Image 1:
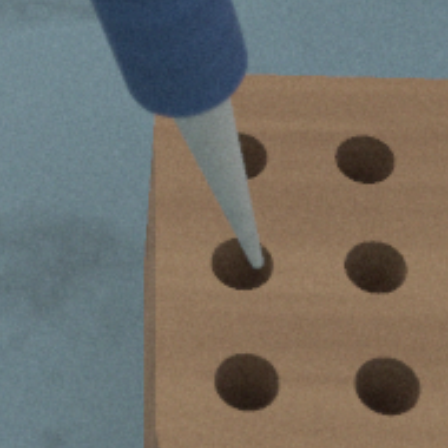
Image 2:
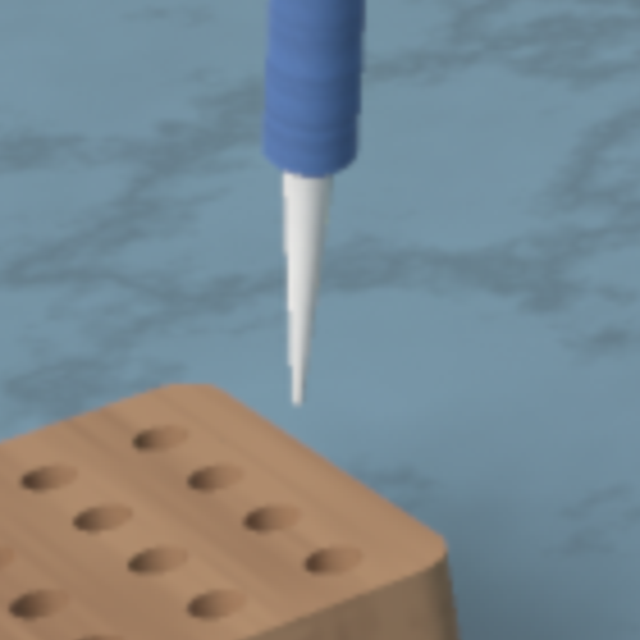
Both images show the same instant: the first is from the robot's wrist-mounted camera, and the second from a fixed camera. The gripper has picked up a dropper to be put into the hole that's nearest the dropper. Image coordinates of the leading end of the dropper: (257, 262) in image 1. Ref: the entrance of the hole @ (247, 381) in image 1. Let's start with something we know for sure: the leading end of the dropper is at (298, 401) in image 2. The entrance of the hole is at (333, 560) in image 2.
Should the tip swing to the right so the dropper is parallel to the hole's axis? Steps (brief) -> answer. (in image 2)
Tip at (298, 401)
50 mm back along its center line: (312, 99)
If it were straight, that would be at (243, 68)
The difference has a component of 63.3 px to the right
At about 7.57 px/mm, that's 63.3 / 7.57 = 8.4 mm
Its upper end leans asin(8.4 / 50) = 10° that way, so its tip points to the left
Final answer: Yes
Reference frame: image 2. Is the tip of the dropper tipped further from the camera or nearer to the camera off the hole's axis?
Further
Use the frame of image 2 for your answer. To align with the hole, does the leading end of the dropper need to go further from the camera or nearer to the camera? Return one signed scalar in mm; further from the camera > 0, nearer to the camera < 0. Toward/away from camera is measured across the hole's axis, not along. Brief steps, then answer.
Image 2: tip at (298, 401), hole at (333, 560)
Image 1: tip at (257, 262), hole at (247, 381)
Let g be the gap along the axis, d the offset away from image 2's camera, and s the offset to the right in image 2
s ≈ -1.2 mm
In image 2 it looks 22.8 mm out along the axis: 0.89 g + 0.45 d = 22.8
In image 1 it looks -1.3 mm across the axis (right is positive): 0.97 d - 0.22 s = -1.3
Solving: g = 26.4 mm, d = -1.6 mm
Final answer: +1.6
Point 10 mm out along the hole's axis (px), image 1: (253, 344)
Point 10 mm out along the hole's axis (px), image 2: (323, 498)
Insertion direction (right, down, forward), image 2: [0.07, 0.90, 0.43]
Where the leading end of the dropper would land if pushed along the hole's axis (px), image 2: (325, 566)
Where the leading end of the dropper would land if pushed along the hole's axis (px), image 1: (238, 369)
